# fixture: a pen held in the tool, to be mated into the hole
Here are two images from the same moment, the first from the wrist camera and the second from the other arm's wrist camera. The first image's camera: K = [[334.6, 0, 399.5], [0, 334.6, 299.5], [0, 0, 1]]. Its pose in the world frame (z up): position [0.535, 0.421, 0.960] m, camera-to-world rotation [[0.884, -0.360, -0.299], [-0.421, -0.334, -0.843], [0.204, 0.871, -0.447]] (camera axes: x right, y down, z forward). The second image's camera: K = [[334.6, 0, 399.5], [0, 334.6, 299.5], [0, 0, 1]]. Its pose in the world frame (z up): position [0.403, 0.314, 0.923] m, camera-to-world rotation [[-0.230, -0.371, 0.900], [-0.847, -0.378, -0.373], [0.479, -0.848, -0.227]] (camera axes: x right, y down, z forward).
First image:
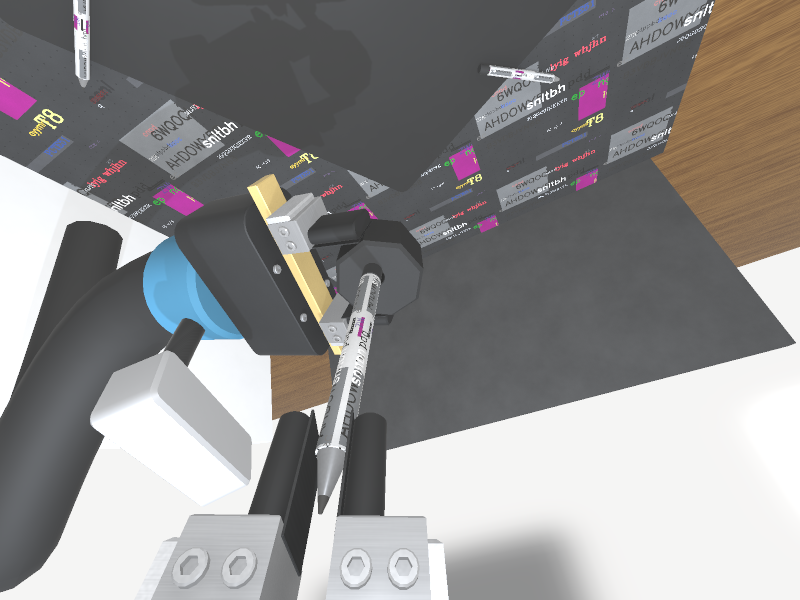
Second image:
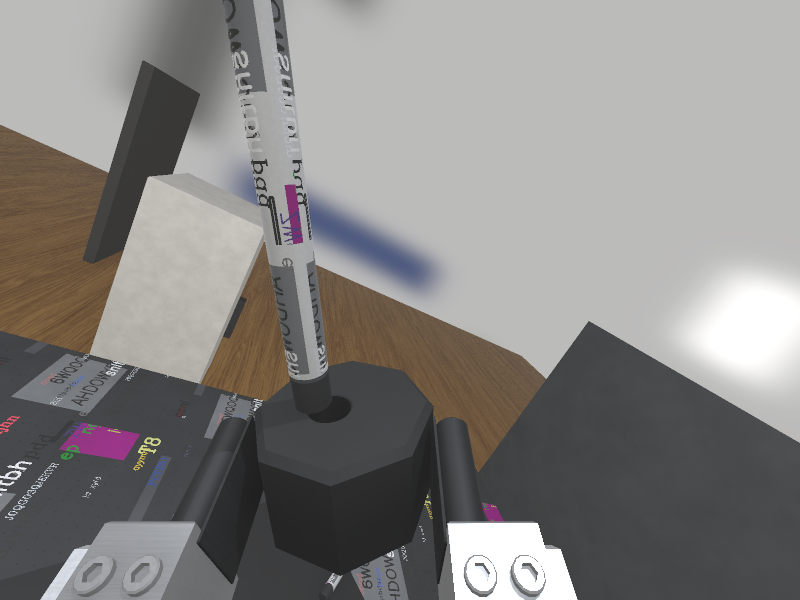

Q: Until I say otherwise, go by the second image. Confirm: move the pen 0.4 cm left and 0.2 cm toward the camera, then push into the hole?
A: No. That move goes the wrong way. Swing the pen's tail end 2° away from the camera, pivoting on its leading end. Move the pen 0.4 cm right and 0.2 cm toward the camera. Then push it straight in.
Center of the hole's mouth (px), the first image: (373, 277)
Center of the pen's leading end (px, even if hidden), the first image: (373, 270)
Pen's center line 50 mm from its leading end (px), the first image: (358, 336)
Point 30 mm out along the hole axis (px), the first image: (369, 313)
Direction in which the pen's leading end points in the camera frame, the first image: [0.04, -0.58, 0.81]
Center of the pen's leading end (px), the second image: (314, 403)
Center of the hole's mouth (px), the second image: (329, 407)
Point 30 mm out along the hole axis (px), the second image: (319, 300)
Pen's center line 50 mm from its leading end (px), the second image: (284, 210)
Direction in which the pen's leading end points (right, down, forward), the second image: [0.02, 0.92, 0.39]
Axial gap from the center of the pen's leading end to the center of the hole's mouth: 0.0 cm
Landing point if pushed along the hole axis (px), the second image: (314, 405)
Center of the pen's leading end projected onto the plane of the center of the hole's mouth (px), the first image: (373, 269)
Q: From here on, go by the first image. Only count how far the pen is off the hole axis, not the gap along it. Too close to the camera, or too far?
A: Too close.
